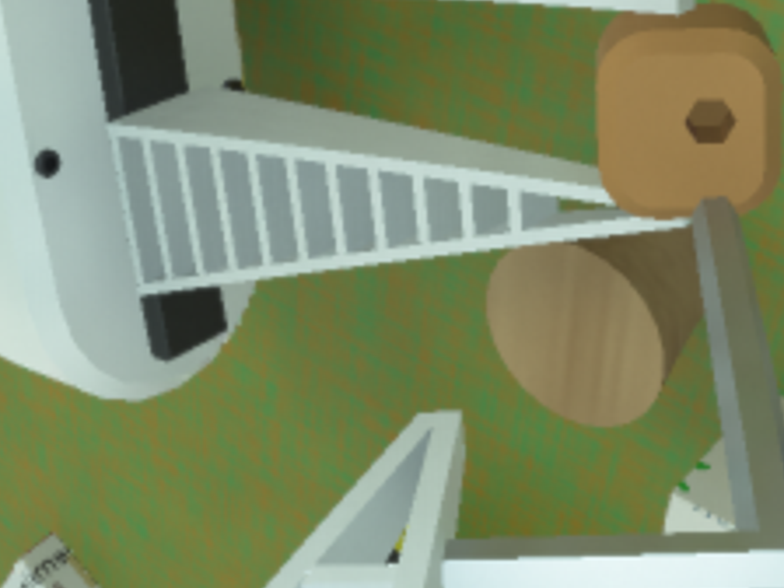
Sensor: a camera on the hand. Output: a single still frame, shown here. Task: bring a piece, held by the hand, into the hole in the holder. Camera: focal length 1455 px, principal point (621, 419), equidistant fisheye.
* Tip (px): (714, 215)
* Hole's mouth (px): (710, 121)
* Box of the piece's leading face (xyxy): [692, 195, 737, 234]
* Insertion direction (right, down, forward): [-0.01, -0.49, 0.87]
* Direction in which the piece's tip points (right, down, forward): [-0.01, -0.49, 0.87]
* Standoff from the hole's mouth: 5.0 mm
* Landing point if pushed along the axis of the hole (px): (711, 200)
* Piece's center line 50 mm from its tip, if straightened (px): (752, 421)
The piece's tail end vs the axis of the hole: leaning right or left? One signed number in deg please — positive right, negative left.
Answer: 0
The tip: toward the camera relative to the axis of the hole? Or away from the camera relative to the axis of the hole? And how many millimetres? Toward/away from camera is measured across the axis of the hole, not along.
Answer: Away, 10.0 mm
